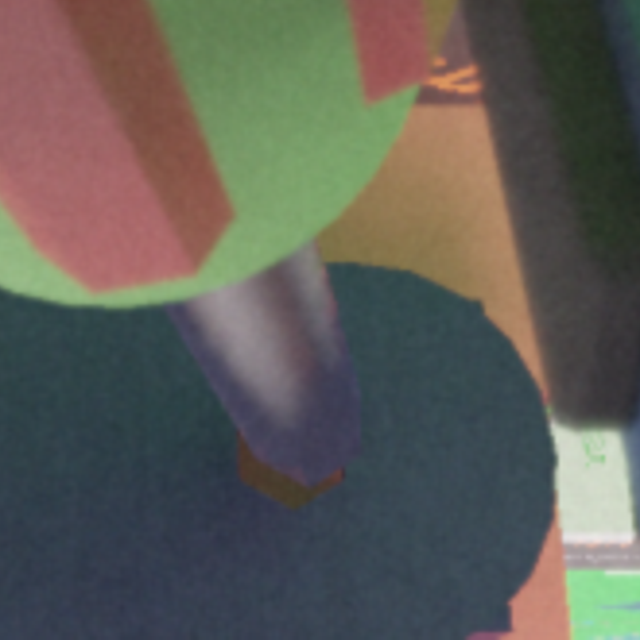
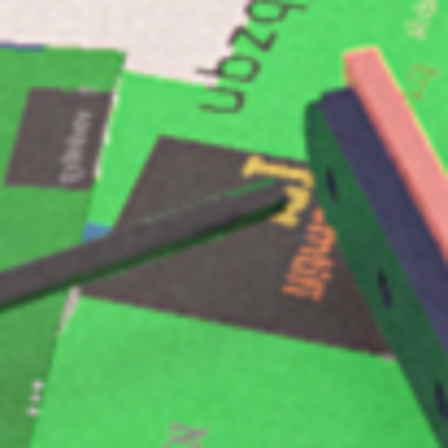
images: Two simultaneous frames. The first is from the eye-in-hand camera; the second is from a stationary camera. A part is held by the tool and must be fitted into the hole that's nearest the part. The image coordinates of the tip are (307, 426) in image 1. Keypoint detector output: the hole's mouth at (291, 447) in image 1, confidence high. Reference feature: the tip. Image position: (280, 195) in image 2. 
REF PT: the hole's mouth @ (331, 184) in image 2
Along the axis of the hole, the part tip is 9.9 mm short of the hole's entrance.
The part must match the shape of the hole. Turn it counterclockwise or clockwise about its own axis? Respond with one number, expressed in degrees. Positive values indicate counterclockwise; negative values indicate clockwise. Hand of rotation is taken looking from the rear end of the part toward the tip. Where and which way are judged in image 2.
0

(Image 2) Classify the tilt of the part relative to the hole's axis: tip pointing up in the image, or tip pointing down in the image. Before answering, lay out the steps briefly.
Tip at (280, 195)
50 mm back along its center line: (36, 279)
If it were straight, that would be at (21, 252)
The difference has a component of 29.7 px down in the image
At about 5.48 px/mm, that's 29.7 / 5.48 = 5.4 mm
Its rear end leans asin(5.4 / 50) = 6° that way, so its tip points up in the image
=> up

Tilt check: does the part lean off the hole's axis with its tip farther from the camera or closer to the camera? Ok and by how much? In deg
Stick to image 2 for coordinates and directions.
farther, 7°
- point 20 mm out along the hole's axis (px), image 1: (322, 395)
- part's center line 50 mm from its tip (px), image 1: (230, 251)
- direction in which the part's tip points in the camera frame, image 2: [0.90, -0.28, 0.34]
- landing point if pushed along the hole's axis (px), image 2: (331, 183)
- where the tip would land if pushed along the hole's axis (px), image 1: (292, 450)
